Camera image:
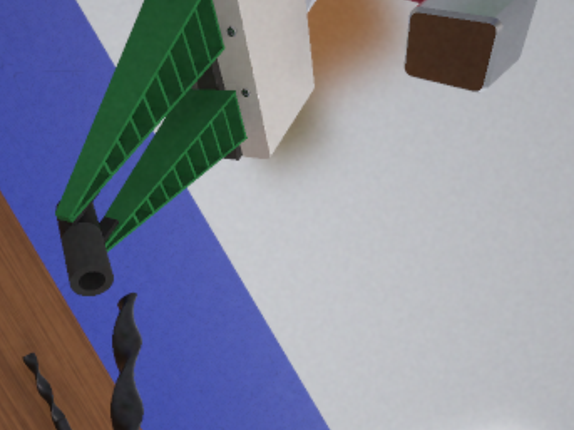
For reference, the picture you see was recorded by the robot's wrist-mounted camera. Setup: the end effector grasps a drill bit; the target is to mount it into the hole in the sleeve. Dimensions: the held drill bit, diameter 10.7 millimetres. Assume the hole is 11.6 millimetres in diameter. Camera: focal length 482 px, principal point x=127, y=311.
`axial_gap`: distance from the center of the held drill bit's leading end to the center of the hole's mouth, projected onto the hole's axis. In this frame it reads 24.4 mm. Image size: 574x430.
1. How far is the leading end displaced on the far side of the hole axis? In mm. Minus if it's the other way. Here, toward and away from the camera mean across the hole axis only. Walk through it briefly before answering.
Leading end at x=127, y=300, hole at x=92, y=281
Gap along the axis ≈ 24.4 mm
Pushed straight in, it lands at x=114, y=256
Its miss has a component of 18.7 px nearer to the camera
Scale that way ≈ 1.69 px/mm
Offset = 18.7 / 1.69 = 11.1 mm
Final answer: -11.1
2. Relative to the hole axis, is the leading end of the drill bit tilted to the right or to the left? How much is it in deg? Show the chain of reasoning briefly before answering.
Leading end at x=127, y=300
50 mm back along its center line: x=127, y=422
If it were straight, that would be at x=161, y=418
The difference has a component of 34.5 px to the left
At about 3.23 px/mm, that's 34.5 / 3.23 = 10.7 mm
Its rear end leans asin(10.7 / 50) = 12° that way, so its leading end points to the right
Final answer: right, 12°
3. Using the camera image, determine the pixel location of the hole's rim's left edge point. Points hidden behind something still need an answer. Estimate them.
x=78, y=284
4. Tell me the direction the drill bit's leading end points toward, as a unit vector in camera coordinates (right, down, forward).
[0.00, -0.77, 0.63]
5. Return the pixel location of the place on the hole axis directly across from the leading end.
x=102, y=325
